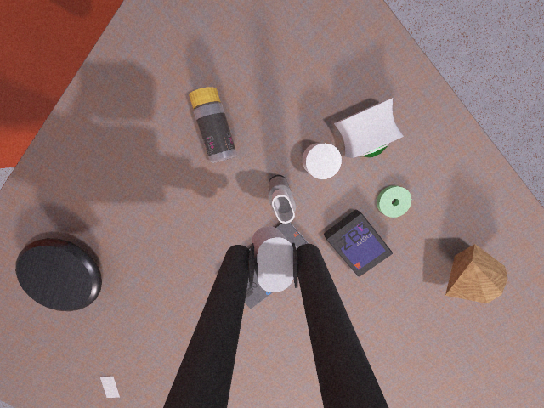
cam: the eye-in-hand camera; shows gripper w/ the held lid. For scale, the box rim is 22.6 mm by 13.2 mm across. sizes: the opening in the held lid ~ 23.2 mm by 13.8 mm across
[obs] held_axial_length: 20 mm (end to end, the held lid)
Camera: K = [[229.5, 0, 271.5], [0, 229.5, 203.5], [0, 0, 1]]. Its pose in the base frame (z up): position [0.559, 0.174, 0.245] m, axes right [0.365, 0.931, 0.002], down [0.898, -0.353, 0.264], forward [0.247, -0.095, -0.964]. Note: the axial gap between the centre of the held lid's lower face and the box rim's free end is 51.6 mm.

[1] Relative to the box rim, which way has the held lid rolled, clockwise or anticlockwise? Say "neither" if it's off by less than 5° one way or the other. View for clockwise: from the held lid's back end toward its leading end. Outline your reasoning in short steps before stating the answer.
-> Across its leading end, its midline runs from (252, 251) to (283, 248)
Matched to the box rim, that would run from (253, 256) to (282, 243)
So it's rolled about 21° clockwise
Answer: Clockwise

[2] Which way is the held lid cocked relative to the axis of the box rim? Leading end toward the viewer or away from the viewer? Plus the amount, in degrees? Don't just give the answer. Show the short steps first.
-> If it were straight, the held lid would be seen about 27° from end-on
It's seen about 23° from end-on
Its back end leans 27 - 23 = 4° toward the viewer, so its leading end points away from the viewer
Answer: Away, 4°

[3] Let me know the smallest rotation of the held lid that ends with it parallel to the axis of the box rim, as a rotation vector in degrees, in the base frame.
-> [13, 1, 0]

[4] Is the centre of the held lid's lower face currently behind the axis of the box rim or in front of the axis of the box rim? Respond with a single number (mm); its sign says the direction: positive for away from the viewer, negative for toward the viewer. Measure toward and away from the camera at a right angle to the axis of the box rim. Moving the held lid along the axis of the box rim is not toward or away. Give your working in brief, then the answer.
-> Leading end at (267, 250), box rim at (283, 209)
Gap along the axis ≈ 51.6 mm
Pushed straight on, it lands at (268, 218)
Its miss has a component of 8.6 px away from the viewer
Scale that way ≈ 1.26 px/mm
Offset = 8.6 / 1.26 = 6.8 mm
Answer: 6.8

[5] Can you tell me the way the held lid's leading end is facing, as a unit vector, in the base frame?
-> [0.02, -0.23, -0.97]

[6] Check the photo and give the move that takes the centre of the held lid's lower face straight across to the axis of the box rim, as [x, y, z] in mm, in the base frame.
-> [-3.0, 12.9, 0.0]

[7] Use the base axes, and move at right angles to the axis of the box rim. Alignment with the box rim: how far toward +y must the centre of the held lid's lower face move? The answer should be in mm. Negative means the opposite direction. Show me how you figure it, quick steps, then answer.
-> Move to the right ≈ 11.4 mm, along [0.30, 0.95, 0.00]
Move away from the viewer ≈ -6.8 mm, along [0.95, -0.30, 0.00]
y: 11.4 × 0.95 + -6.8 × -0.3 = 12.9 mm
Answer: 12.9

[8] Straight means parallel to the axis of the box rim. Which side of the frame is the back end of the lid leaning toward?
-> Right

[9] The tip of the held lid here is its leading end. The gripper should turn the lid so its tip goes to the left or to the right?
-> So the tip goes to the right.

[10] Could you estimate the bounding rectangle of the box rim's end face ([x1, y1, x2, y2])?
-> [272, 194, 294, 223]

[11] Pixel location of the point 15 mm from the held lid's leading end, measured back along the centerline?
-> (273, 261)

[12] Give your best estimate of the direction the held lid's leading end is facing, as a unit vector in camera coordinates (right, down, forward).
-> [-0.21, -0.16, 0.97]

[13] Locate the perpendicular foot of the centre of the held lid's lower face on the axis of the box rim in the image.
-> (288, 237)

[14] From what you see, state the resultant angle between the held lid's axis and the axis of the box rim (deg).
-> 13°
